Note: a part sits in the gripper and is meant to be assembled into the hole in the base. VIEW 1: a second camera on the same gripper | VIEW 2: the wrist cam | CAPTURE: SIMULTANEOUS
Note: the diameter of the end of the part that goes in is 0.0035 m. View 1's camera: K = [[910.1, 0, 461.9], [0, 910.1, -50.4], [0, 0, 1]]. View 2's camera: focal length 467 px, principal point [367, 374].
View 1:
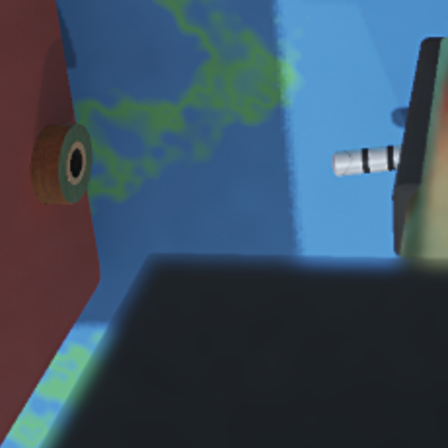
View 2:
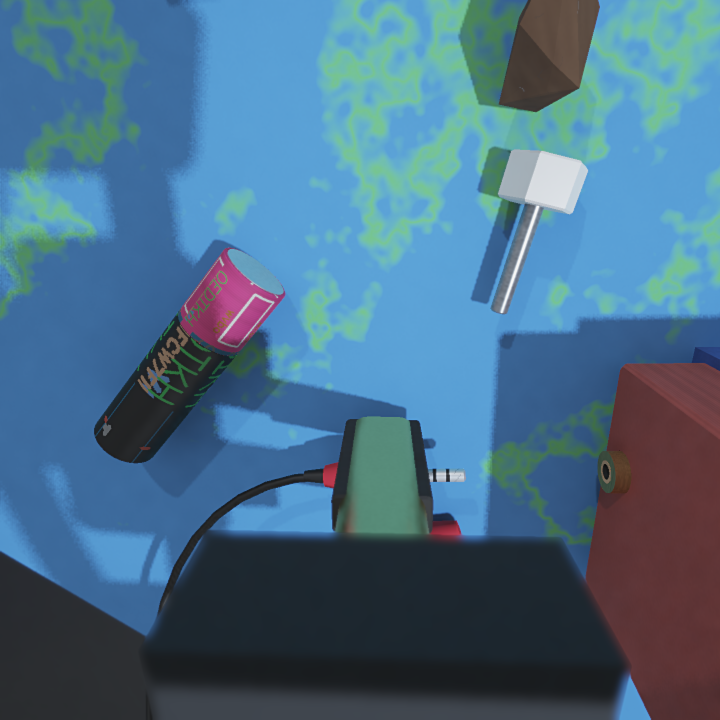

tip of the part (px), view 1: [333, 164]
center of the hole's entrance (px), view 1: [76, 163]
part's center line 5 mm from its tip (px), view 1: [368, 160]
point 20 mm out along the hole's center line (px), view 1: [214, 159]
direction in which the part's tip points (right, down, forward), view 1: [-0.99, 0.10, -0.03]
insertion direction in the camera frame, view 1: [-1.00, 0.03, 0.01]
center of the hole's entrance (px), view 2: [606, 471]
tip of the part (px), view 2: [465, 475]
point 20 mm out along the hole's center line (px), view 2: [529, 471]
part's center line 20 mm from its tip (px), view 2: [391, 475]
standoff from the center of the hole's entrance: 37.5 mm
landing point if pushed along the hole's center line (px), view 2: [609, 476]
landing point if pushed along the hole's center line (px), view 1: [70, 170]
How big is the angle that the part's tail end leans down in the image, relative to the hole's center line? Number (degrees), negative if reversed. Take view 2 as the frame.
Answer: +1
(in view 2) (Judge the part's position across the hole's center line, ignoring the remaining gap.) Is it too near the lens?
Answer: Yes
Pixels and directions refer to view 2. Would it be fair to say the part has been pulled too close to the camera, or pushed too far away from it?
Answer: pulled
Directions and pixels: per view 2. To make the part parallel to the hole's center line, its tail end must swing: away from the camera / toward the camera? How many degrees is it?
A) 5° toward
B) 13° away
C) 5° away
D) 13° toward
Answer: A
